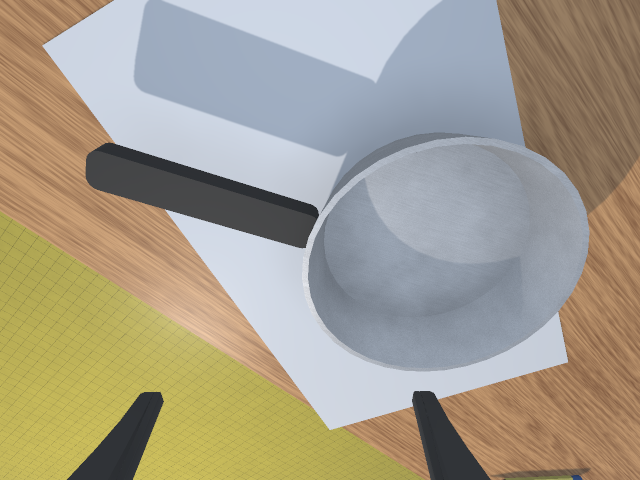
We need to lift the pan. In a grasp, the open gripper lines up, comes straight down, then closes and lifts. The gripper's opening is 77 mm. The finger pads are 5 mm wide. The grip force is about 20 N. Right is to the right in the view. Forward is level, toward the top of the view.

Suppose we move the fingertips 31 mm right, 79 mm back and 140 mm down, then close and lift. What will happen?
It swings in the fingers, since they grip too far from its center of mass.

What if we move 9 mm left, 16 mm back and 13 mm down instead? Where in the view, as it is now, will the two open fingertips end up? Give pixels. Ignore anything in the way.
(159, 393) and (374, 393)

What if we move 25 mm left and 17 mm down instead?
(107, 352) and (328, 352)
